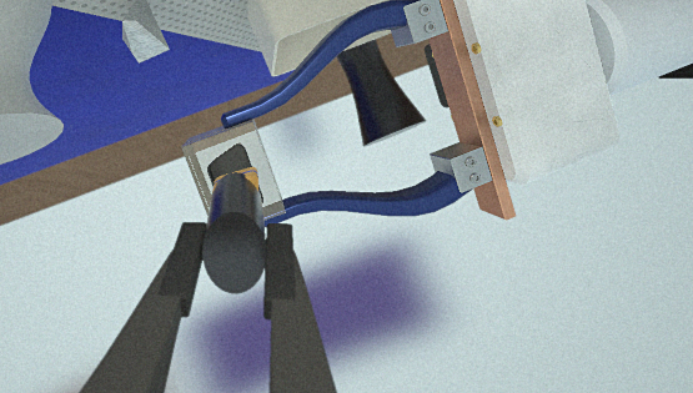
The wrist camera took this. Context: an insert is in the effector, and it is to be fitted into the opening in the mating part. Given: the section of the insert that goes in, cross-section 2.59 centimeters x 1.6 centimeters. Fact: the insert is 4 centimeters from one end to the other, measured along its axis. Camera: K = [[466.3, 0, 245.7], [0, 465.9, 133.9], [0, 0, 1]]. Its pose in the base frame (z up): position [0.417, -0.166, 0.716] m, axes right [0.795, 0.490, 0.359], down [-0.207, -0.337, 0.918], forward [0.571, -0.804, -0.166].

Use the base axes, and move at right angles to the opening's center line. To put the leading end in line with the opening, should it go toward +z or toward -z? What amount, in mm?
1 mm -z
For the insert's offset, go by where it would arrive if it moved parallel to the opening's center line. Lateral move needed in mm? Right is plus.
-2 mm
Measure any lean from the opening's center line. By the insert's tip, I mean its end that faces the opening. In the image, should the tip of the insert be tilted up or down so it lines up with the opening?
down
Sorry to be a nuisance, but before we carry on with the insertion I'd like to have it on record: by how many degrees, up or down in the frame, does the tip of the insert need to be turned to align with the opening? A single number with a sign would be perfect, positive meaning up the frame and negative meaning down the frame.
-7°
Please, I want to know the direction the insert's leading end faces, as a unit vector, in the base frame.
[0.60, -0.69, -0.40]
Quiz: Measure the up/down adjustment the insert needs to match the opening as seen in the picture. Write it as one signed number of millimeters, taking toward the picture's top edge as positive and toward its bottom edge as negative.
+1 mm
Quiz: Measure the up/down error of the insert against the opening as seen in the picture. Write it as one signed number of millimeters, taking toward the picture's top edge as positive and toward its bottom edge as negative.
-1 mm
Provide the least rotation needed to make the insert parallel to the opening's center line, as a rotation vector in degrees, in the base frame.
[-6, -4, -2]
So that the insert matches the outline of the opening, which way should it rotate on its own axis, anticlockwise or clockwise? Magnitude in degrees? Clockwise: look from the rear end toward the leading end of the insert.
19° anticlockwise
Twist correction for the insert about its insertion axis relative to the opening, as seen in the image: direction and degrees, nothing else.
counterclockwise 19°
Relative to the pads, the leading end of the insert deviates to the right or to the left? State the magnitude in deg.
4° left
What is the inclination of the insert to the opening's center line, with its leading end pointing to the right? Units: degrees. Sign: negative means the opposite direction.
-1
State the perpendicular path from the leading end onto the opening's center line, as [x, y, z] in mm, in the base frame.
[-1.3, -0.5, -1.5]
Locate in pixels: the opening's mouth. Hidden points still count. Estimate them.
[233, 180]
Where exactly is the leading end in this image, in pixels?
[236, 199]
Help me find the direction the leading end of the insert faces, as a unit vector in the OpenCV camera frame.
[-0.01, -0.26, 0.97]
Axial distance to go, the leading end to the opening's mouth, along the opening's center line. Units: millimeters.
Unclear when looking along the axis: roughly 18 to 39 mm. A side view would settle it.
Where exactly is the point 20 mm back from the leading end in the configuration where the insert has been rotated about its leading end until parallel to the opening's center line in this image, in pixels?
[234, 215]
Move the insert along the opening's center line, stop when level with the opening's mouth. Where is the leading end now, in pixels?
[238, 182]
